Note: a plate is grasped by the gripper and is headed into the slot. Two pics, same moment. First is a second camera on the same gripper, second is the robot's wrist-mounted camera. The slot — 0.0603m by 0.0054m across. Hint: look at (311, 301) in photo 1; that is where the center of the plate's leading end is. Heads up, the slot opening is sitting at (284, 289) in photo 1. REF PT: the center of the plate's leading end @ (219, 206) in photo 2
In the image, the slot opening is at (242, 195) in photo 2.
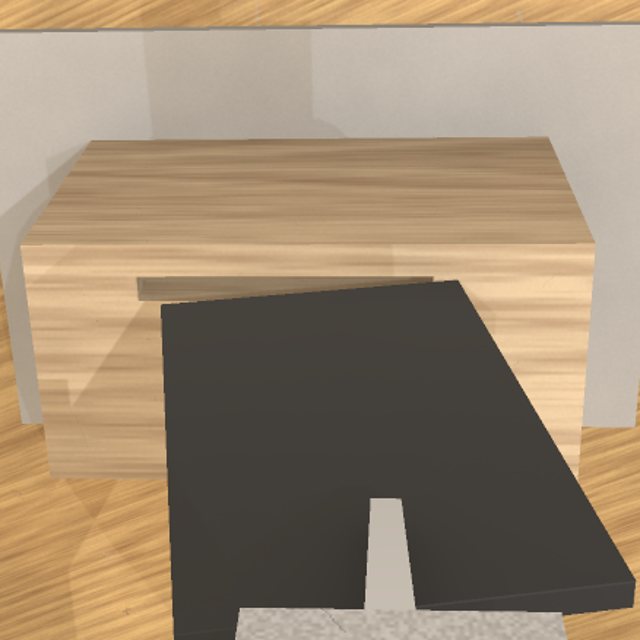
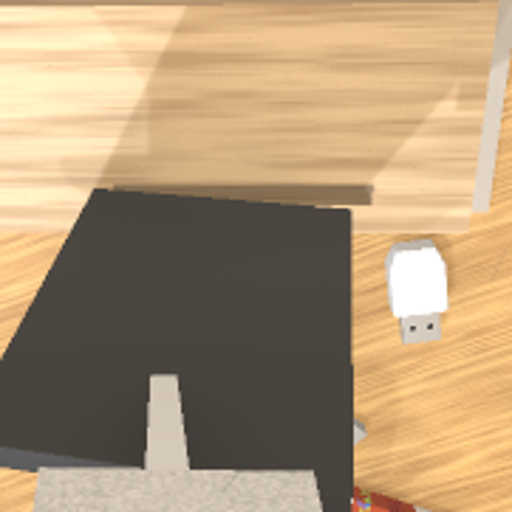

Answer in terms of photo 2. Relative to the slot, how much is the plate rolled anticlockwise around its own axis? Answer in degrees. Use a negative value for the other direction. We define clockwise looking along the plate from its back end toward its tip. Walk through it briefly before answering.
Across its tip, its midline runs from (94, 195) to (351, 217)
Matched to the slot, that would run from (94, 195) to (351, 217)
So it's rolled about 0°
Answer: 0
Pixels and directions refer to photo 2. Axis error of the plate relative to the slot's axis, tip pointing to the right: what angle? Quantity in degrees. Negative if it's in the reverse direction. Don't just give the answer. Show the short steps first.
Tip at (219, 206)
50 mm back along its center line: (186, 326)
If it were straight, that would be at (236, 329)
The difference has a component of 49.0 px to the left
At about 5.43 px/mm, that's 49.0 / 5.43 = 9.0 mm
Its back end leans asin(9.0 / 50) = 10° that way, so its tip points to the right
Answer: 10
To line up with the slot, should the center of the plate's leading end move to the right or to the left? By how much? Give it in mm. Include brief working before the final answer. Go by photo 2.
Tip at (219, 206), slot at (242, 195)
Gap along the axis ≈ 5.5 mm
Pushed straight in, it lands at (217, 195)
Its miss has a component of 24.6 px to the left
Scale that way ≈ 4.27 px/mm
Offset = 24.6 / 4.27 = 5.8 mm
Answer: 5.8 mm right
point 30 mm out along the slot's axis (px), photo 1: (273, 364)
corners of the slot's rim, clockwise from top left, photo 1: (136, 277), (433, 277), (433, 301), (138, 301)
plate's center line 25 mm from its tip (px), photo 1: (330, 363)
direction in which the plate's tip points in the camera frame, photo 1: [-0.13, -0.37, 0.92]
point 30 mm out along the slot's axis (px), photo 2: (255, 259)
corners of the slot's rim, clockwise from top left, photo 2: (114, 185), (373, 185), (371, 205), (114, 205)
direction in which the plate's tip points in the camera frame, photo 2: [0.23, -0.38, 0.90]
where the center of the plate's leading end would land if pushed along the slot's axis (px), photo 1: (312, 288)
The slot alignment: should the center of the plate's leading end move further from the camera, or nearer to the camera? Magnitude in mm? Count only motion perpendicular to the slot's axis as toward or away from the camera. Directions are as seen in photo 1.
0.9 mm further
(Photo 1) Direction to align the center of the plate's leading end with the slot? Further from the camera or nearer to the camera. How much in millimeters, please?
0.9 mm further
